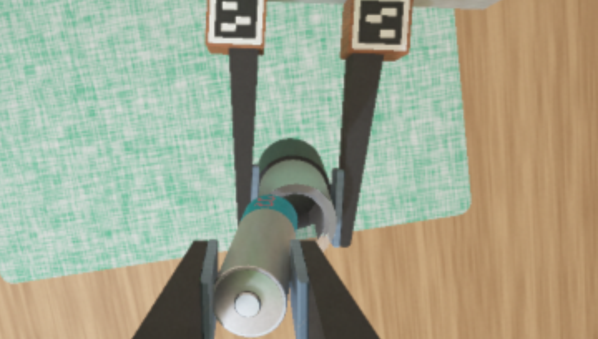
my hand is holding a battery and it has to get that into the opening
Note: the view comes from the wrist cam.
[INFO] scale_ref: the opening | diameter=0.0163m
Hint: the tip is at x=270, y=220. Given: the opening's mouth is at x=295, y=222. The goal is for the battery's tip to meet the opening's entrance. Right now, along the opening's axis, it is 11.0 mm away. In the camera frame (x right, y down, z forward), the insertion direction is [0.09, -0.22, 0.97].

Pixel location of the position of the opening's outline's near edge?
x=294, y=194

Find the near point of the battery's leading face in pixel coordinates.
x=269, y=194

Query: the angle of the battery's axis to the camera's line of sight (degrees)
18

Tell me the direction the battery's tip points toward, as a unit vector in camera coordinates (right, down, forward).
[0.16, -0.23, 0.96]

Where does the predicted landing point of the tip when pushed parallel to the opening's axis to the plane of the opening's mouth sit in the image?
x=270, y=209

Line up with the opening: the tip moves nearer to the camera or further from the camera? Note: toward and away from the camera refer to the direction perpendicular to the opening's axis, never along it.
Further

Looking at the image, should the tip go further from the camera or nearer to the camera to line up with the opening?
Further

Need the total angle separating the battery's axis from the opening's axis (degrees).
4
